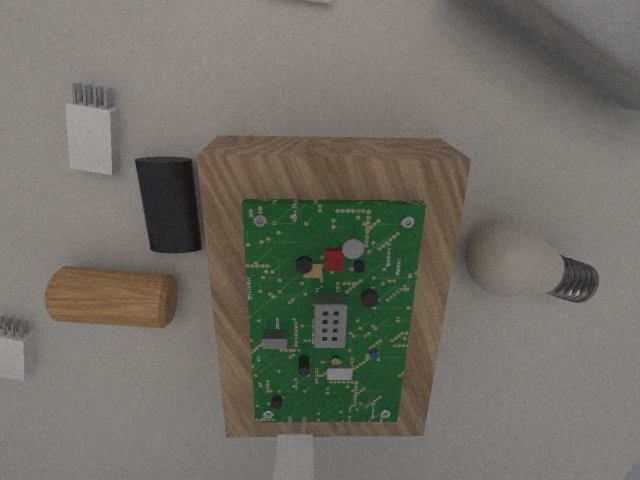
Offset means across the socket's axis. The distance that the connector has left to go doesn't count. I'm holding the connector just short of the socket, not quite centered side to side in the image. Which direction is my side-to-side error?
Leftward.

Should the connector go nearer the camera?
Yes
